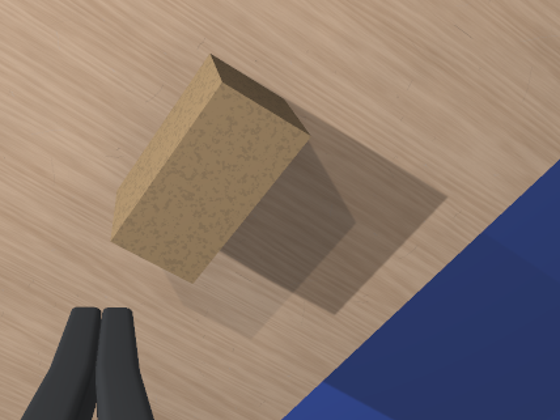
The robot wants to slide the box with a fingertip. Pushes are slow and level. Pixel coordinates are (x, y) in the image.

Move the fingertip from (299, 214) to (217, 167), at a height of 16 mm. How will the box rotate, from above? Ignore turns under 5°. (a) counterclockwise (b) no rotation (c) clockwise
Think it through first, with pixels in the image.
In the image, it goes mostly left.
The center of mass is at (201, 166). Projected to the push's height, it's at (199, 158).
The push's line passes through the center of mass.
Pushing left, through the center of mass, slides it with almost no turn.
Answer: b
